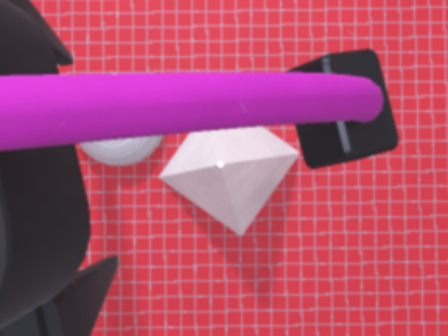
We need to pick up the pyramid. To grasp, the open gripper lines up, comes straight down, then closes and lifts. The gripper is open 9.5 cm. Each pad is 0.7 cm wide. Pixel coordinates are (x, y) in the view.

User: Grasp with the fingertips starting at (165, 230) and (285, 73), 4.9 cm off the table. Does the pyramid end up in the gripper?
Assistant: Yes.
